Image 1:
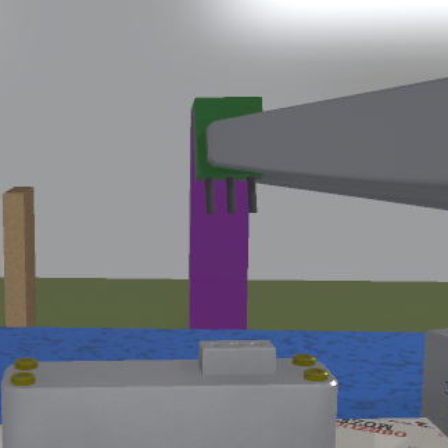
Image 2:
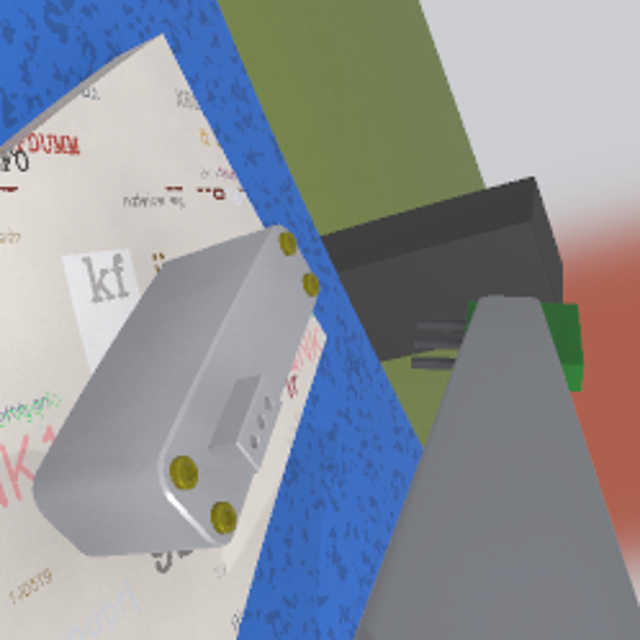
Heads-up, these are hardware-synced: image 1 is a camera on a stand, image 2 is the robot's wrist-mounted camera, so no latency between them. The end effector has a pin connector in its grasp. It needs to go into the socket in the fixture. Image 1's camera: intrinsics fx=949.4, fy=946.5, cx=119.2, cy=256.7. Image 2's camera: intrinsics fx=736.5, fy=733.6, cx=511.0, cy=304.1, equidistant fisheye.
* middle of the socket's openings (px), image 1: (236, 344)
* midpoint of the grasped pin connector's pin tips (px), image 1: (231, 212)
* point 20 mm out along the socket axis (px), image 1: (238, 267)
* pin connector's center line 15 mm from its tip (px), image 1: (228, 152)
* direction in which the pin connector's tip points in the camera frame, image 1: [0.03, 0.99, -0.15]
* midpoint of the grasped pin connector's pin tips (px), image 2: (415, 343)
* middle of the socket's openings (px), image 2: (262, 421)
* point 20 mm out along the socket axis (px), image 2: (353, 403)
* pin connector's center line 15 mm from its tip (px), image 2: (503, 345)
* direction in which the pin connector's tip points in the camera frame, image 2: [-1.00, -0.02, 0.00]
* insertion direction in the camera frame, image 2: [-0.95, 0.23, 0.20]
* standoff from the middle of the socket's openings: 34.8 mm
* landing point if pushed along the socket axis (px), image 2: (246, 381)
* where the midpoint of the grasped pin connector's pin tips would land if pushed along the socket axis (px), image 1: (229, 352)

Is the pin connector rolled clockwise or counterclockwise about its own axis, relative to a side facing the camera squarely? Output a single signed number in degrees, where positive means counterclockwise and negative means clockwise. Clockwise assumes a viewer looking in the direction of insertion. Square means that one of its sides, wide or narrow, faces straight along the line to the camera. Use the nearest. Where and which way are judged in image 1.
9

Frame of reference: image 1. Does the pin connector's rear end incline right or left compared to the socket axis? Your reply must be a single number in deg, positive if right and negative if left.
-4

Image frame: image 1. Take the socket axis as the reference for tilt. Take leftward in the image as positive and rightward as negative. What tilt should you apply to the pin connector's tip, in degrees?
4°

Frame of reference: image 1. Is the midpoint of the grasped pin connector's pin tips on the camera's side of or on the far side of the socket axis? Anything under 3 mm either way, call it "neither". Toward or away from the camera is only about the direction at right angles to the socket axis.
camera's side

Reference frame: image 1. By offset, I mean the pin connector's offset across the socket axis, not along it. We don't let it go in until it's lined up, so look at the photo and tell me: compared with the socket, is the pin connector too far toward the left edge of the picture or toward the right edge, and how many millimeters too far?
Toward the left edge, 1.9 mm

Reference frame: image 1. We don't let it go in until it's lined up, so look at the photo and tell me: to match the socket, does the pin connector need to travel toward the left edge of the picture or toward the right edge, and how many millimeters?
Toward the right edge, 1.9 mm

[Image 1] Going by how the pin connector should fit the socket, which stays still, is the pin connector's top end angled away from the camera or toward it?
The top end is angled 18 degrees away from the camera.
